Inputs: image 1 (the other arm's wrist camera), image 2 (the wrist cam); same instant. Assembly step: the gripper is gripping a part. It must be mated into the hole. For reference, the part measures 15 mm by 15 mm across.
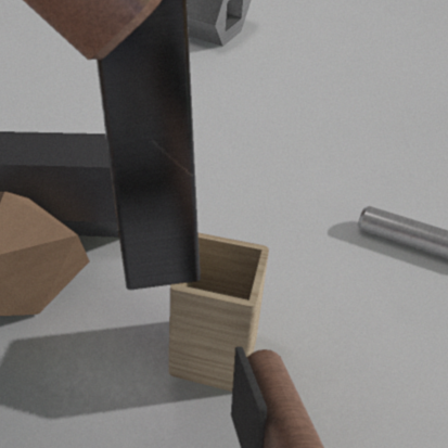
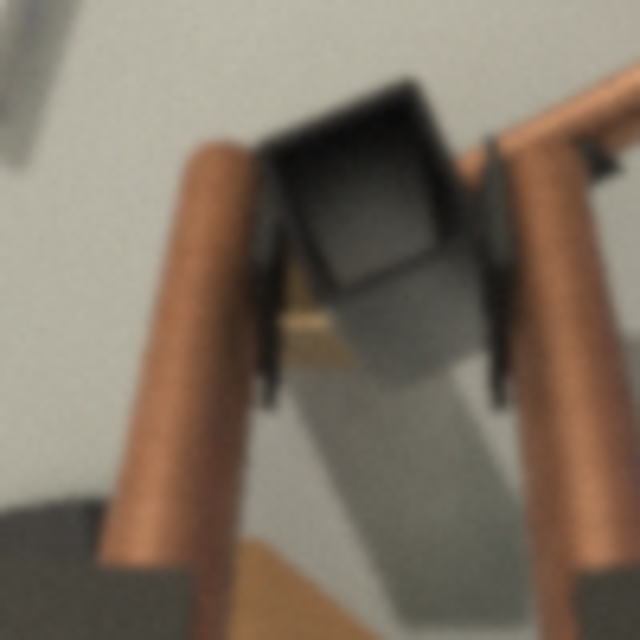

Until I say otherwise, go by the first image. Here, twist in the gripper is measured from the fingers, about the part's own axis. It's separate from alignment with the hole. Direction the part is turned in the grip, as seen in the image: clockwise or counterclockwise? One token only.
counterclockwise
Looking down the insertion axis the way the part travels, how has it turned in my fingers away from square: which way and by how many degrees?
Counterclockwise, 24 degrees
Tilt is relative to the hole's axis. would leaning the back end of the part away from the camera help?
no
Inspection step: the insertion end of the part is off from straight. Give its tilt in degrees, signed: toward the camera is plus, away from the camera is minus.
4°
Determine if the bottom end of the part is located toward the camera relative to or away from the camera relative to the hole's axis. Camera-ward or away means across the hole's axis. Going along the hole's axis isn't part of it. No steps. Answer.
toward
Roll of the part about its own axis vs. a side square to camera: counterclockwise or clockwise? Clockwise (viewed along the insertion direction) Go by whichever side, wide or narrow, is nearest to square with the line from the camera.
counterclockwise
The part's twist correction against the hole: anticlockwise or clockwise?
The twist correction is clockwise.
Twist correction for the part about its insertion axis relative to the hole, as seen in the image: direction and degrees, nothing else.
clockwise 23°
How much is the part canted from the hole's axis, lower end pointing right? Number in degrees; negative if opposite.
4
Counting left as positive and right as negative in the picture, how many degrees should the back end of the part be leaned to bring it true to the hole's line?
-4°
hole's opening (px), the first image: (220,266)
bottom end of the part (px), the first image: (158,261)
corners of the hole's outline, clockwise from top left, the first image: (194,236), (262,249), (249,300), (177,284)
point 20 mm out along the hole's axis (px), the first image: (226,199)
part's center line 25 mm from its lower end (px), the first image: (149,161)
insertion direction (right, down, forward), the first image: [0.06, 0.75, 0.66]
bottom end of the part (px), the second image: (412,322)
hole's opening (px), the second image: (327,261)
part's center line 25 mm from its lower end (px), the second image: (403,296)
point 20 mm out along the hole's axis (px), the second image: (322,223)
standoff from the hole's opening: 10.3 mm
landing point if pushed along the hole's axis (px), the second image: (411,338)
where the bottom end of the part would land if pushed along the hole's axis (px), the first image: (158,294)
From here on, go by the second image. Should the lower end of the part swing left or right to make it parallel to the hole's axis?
left
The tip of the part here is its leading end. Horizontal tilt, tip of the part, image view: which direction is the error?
Right
